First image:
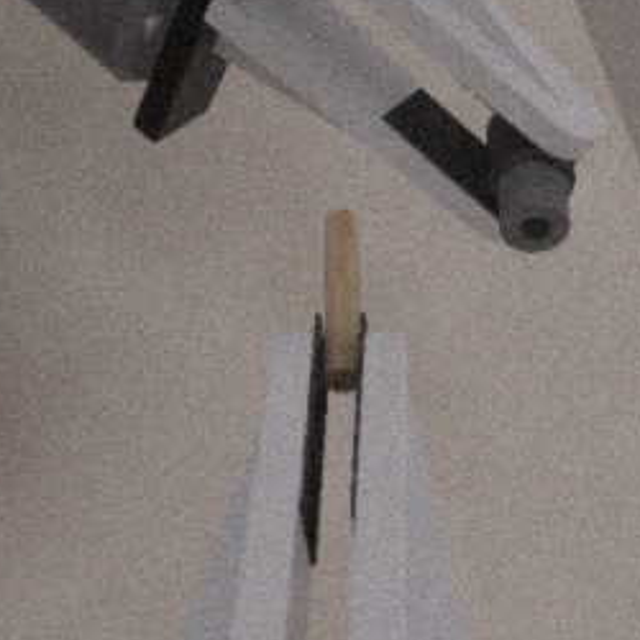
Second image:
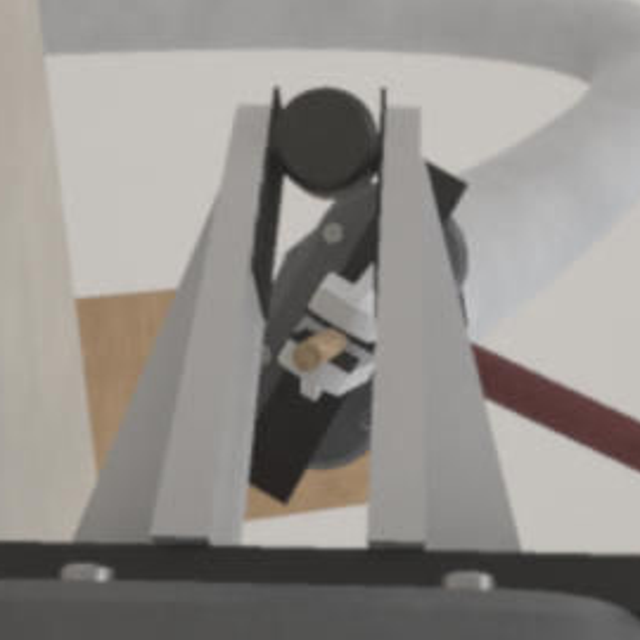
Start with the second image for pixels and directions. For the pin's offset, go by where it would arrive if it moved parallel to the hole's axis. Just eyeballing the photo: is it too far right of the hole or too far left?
It's too far left.
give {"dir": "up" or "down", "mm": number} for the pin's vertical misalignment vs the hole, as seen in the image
{"dir": "down", "mm": 29.9}
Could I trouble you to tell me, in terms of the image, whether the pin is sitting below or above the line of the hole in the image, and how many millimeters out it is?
Below, 29.9 mm
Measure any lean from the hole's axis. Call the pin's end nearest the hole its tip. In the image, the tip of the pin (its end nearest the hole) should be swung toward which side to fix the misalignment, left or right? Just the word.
right
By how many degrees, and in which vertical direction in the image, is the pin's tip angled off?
1.7° down
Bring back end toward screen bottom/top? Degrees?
Toward screen bottom, 1.7°
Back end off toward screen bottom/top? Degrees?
Toward screen top, 1.7°
